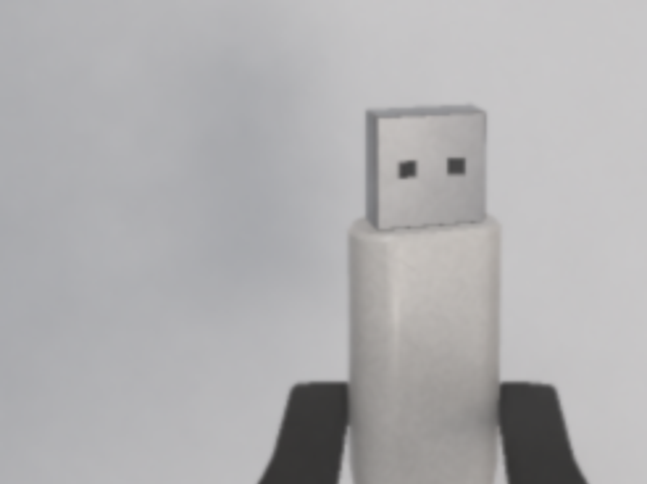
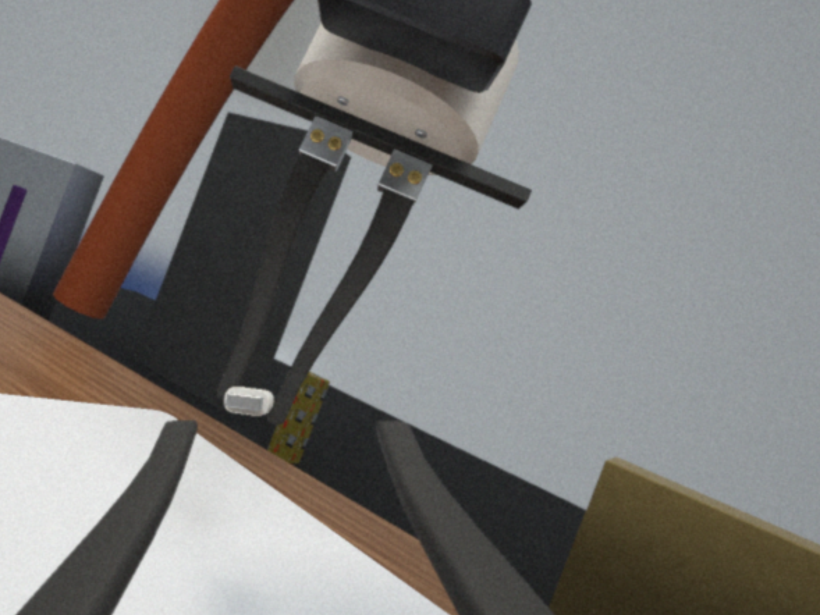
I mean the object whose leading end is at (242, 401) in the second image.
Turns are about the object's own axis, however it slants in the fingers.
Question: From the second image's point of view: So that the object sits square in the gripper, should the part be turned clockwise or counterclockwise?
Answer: clockwise
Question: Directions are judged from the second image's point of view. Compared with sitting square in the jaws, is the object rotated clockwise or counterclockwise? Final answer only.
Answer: counterclockwise
